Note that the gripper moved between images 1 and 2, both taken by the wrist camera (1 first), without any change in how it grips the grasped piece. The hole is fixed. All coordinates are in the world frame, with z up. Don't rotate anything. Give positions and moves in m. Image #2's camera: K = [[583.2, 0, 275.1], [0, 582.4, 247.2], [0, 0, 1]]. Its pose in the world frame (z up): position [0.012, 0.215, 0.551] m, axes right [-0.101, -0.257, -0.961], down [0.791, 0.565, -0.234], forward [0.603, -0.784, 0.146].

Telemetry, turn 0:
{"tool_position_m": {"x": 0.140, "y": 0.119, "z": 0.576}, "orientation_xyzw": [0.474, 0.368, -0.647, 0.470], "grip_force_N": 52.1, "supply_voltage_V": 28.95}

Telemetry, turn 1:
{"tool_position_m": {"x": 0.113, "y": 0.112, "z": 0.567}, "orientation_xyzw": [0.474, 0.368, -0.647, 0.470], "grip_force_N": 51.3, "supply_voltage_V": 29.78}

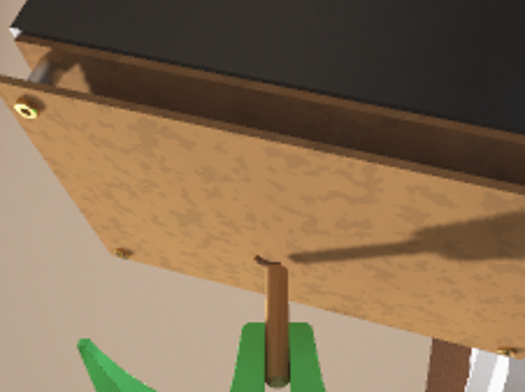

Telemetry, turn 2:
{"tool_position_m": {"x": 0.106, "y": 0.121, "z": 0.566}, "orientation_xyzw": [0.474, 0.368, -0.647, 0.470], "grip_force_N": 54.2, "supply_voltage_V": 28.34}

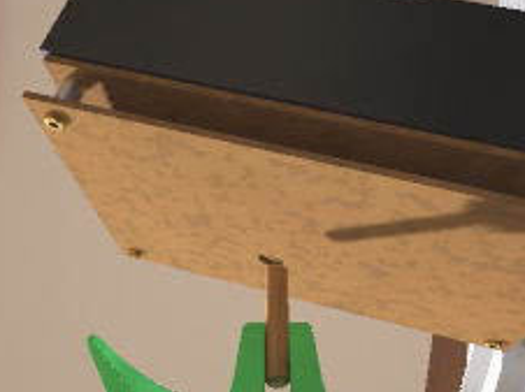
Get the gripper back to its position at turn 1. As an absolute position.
{"x": 0.113, "y": 0.112, "z": 0.567}

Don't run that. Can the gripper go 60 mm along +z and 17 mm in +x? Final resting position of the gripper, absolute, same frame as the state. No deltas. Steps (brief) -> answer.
Now at {"x": 0.106, "y": 0.121, "z": 0.566}
Move by {"x": 0.017, "y": 0.000, "z": 0.060}
x: 0.106 + 0.017 = 0.123
y: 0.121 + 0.000 = 0.121
z: 0.566 + 0.060 = 0.626
So: {"x": 0.123, "y": 0.121, "z": 0.626}
